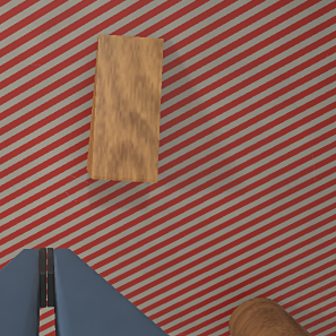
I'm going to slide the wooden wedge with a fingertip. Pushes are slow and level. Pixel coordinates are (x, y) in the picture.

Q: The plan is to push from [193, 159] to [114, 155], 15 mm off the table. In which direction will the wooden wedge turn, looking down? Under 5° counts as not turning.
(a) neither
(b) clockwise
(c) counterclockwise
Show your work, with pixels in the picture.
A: In the picture, it goes mostly left.
The center of mass is at [123, 126].
The push's line passes below the center of mass.
Pushing left, below the center of mass, turns it clockwise.
Answer: b
